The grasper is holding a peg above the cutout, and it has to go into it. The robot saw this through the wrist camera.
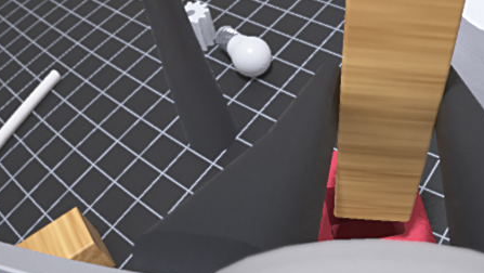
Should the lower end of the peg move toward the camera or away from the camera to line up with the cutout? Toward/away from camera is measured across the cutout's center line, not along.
away

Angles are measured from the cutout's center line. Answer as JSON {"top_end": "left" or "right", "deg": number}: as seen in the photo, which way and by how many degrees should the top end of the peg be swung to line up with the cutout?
{"top_end": "left", "deg": 7}

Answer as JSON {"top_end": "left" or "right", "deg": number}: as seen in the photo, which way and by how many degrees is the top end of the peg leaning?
{"top_end": "right", "deg": 7}

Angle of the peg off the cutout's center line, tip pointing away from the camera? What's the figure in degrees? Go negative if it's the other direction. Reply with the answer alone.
-1

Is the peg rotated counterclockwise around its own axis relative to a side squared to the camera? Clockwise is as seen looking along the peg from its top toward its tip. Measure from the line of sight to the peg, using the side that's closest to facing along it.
yes

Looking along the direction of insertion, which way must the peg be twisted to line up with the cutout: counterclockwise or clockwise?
counterclockwise

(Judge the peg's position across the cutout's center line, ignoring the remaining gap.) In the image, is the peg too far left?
No

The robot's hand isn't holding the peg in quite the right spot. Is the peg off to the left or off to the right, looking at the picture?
It's off to the right.

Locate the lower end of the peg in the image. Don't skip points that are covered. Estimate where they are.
[373, 188]

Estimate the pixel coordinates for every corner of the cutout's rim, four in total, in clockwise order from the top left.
[322, 188], [389, 175], [406, 232], [334, 248]

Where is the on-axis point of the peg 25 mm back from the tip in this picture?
[380, 141]

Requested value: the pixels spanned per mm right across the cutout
2.8

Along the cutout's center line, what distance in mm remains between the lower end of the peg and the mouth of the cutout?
16 mm

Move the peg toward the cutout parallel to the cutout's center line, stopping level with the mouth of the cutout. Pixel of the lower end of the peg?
[374, 212]

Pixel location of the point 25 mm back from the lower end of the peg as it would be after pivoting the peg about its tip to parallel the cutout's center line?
[369, 143]
